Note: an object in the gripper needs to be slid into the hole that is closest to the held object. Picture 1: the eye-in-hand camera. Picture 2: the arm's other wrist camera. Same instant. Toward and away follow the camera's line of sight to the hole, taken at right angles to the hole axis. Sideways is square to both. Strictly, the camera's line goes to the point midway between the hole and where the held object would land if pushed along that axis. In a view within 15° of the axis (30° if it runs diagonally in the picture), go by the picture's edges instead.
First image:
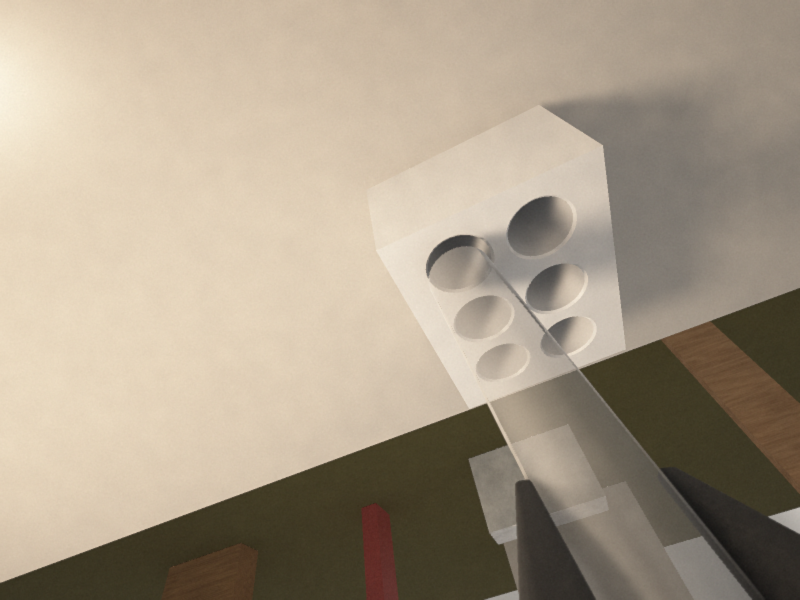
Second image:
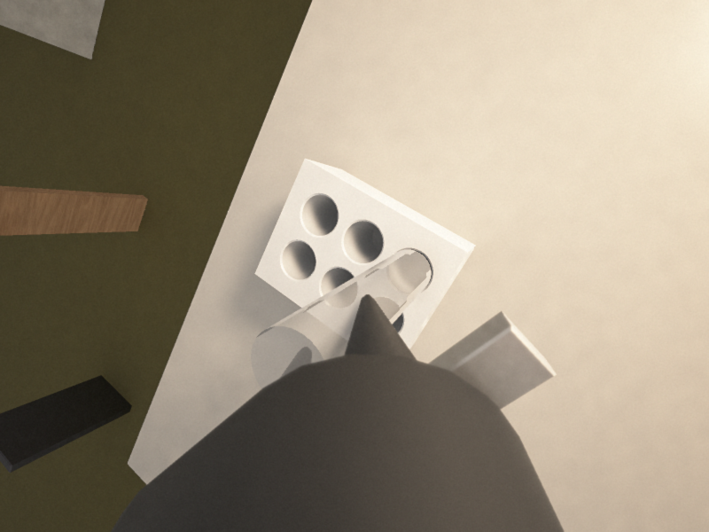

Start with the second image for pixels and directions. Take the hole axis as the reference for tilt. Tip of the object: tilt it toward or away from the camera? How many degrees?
Away, 4°

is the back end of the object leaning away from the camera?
yes

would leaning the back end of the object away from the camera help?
no

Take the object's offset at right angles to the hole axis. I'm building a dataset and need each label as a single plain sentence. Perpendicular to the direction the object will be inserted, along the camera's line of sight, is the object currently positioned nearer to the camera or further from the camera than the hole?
It is positioned nearer to the camera.

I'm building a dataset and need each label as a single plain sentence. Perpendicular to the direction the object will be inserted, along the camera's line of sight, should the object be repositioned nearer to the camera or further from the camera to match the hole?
It should be repositioned further from the camera.

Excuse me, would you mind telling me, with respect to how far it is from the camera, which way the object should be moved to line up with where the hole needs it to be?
Farther from the camera

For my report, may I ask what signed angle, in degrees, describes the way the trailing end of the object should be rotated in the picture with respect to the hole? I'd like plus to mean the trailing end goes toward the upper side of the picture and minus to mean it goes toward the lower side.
+4°
